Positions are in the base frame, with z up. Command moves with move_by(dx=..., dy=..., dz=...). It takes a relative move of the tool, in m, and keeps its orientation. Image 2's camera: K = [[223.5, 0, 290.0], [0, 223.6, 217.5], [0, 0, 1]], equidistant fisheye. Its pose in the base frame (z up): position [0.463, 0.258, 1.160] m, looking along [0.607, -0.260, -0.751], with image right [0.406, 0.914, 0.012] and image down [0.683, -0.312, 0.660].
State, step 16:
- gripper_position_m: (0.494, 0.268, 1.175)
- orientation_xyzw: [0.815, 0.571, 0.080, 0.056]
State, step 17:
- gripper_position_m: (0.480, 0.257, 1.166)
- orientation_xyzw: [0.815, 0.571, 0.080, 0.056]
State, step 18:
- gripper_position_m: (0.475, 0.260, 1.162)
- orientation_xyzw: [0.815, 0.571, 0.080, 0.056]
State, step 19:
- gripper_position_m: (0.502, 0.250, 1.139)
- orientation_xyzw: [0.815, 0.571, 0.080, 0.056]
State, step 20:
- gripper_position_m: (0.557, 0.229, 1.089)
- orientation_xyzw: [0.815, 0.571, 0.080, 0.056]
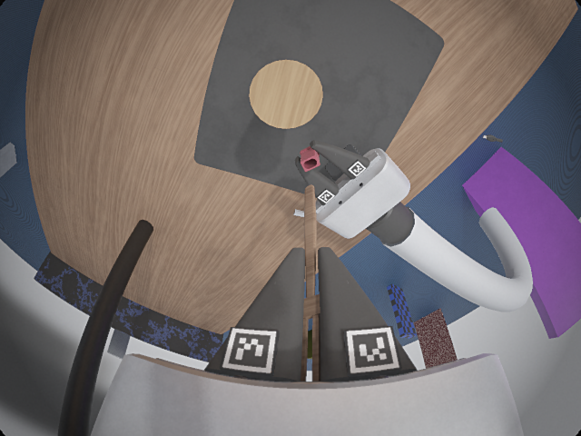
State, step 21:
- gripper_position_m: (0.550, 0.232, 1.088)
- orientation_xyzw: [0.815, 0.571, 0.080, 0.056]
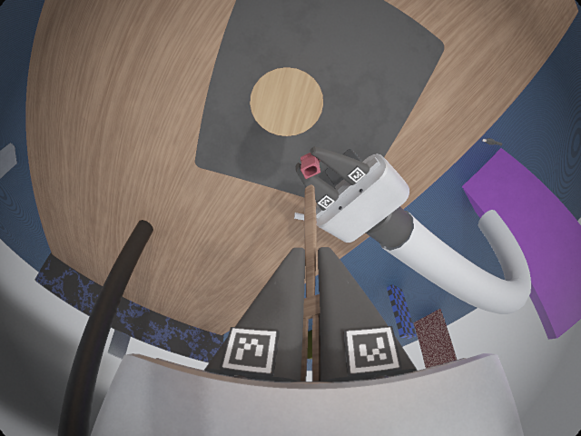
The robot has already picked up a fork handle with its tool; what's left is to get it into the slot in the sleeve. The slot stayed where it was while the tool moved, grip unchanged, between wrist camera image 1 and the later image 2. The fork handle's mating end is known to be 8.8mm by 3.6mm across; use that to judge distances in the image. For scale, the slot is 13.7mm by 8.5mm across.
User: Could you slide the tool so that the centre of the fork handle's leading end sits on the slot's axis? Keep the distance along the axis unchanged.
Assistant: move_by(dx=-0.003, dy=0.003, dz=-0.001)
